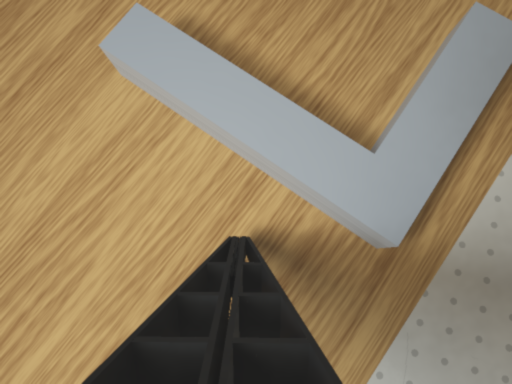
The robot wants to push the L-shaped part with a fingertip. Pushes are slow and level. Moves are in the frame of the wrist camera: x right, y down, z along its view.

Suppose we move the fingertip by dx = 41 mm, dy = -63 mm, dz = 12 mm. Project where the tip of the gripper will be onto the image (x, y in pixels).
(321, 116)

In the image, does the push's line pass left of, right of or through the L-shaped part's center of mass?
Through it

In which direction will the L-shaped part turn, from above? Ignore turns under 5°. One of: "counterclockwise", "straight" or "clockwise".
straight

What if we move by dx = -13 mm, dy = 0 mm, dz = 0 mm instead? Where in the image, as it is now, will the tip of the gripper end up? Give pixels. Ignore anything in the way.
(210, 245)

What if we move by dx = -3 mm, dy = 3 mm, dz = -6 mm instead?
(231, 254)

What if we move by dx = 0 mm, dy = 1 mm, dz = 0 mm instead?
(239, 247)
